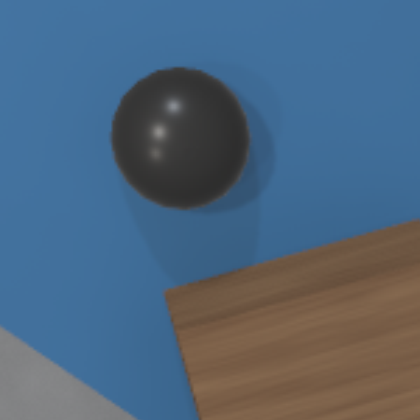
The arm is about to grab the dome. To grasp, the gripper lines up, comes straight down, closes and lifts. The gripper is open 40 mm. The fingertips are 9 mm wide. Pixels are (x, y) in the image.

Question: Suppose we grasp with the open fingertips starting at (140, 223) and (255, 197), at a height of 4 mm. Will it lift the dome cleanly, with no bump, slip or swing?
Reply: No
